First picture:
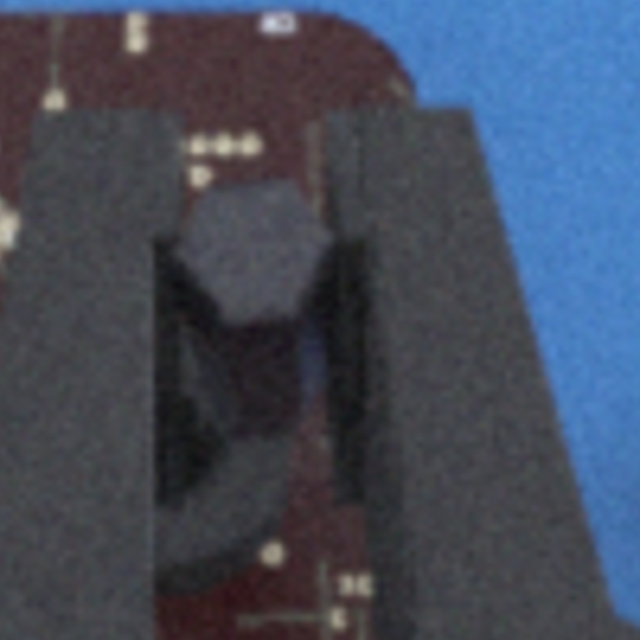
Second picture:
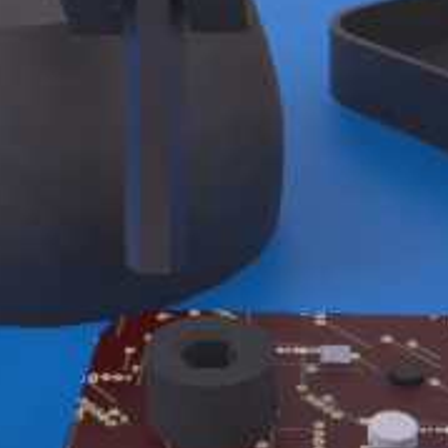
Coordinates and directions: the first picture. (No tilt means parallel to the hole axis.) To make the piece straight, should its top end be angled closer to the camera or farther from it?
It should be angled farther from the camera.
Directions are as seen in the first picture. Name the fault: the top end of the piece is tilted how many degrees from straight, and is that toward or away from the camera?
9 degrees toward the camera
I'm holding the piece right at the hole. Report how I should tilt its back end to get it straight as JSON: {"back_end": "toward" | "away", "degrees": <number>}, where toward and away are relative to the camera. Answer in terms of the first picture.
{"back_end": "away", "degrees": 9}
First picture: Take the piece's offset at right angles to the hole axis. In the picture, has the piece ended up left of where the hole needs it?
No
